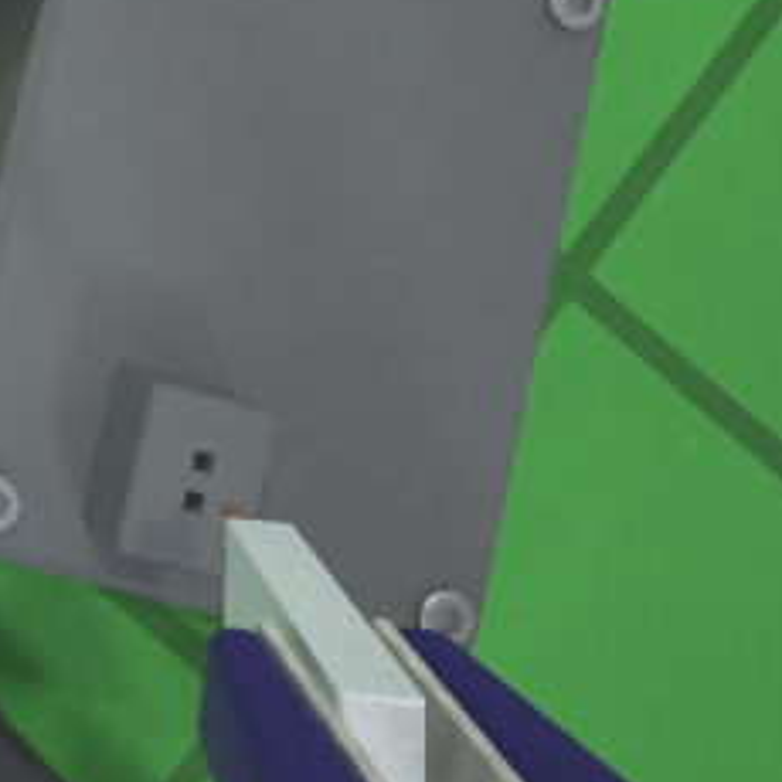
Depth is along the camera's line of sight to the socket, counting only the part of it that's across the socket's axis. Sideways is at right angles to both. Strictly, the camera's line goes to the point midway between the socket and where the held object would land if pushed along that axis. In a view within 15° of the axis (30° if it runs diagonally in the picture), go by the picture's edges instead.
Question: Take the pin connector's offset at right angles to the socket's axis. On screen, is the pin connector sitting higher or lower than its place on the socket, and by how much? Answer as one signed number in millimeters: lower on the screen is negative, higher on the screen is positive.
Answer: -2.0 mm

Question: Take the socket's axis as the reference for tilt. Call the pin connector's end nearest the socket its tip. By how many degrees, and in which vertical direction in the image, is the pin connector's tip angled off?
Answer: 11.1° up

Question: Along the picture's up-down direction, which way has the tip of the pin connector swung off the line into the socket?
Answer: Upward

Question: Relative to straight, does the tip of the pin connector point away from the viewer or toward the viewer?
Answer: away

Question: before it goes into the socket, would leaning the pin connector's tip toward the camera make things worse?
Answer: no

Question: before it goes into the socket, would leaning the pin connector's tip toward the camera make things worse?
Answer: no

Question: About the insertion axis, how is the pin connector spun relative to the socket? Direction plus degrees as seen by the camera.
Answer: CCW 14.3°

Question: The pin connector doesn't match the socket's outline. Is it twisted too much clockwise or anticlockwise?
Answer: anticlockwise

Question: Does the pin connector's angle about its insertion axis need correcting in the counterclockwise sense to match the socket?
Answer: No.

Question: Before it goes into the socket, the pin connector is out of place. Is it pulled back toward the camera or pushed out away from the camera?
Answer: Pulled back

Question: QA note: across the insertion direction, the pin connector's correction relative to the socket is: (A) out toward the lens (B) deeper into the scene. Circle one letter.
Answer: B

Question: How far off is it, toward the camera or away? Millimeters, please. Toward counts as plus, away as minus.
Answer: +1.2 mm
